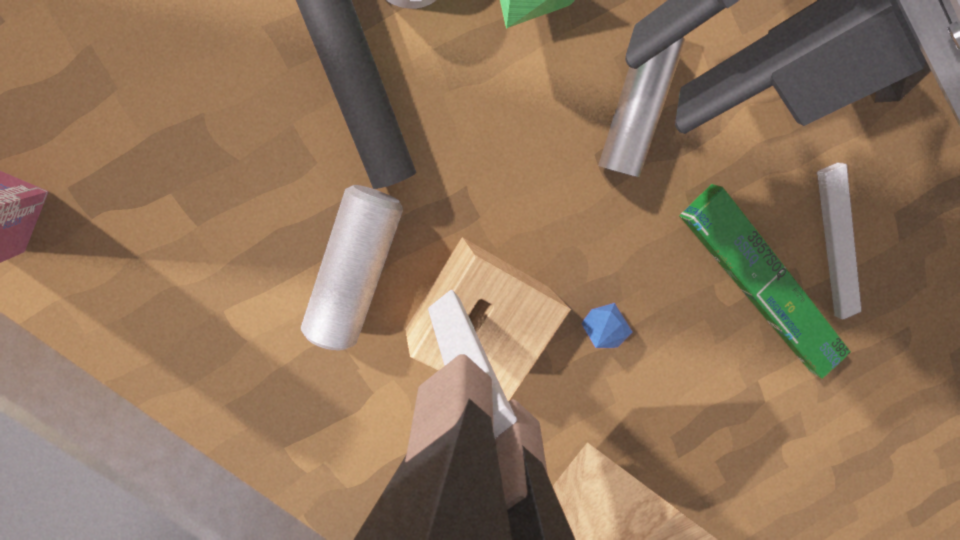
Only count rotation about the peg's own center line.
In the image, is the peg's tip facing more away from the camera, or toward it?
Away

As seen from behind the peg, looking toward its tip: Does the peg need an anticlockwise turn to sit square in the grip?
Yes

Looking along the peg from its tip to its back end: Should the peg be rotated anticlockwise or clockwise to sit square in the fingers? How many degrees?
5° clockwise
